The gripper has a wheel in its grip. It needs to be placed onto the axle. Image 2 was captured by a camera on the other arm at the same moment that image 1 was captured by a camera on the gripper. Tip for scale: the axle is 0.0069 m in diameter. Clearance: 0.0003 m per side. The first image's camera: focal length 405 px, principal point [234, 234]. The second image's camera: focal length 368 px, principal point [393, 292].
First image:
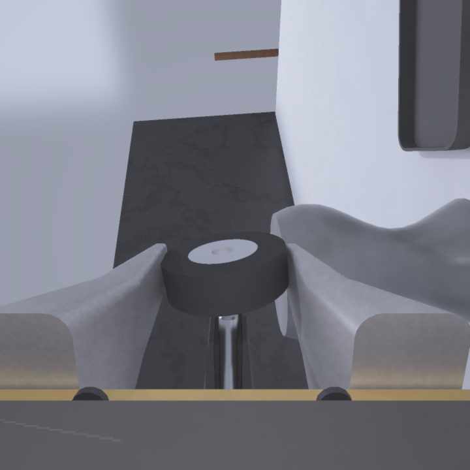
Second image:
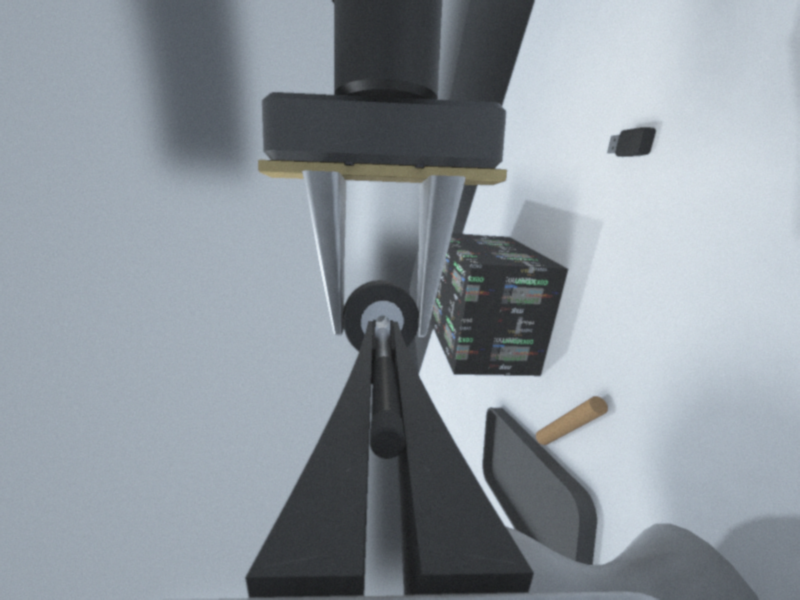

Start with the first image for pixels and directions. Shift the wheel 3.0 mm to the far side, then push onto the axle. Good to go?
No. Swing the wheel's back end 8° right, pivoting on its leading end. Then make that move, and slide it straight on.
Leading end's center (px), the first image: [228, 287]
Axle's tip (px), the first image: [228, 314]
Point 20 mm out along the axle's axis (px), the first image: [228, 261]
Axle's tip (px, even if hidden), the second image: [382, 333]
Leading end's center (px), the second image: [382, 322]
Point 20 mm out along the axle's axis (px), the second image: [381, 323]
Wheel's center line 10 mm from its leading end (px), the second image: [379, 317]
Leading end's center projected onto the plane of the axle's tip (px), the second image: [382, 328]
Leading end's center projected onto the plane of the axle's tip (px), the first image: [228, 318]
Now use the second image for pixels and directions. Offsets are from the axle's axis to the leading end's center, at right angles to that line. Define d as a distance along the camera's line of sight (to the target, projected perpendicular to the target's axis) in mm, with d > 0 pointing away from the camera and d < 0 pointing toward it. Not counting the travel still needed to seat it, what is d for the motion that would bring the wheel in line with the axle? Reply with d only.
3.0
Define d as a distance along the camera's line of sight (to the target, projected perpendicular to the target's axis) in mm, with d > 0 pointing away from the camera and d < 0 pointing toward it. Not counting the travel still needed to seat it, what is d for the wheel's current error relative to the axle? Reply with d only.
-3.0
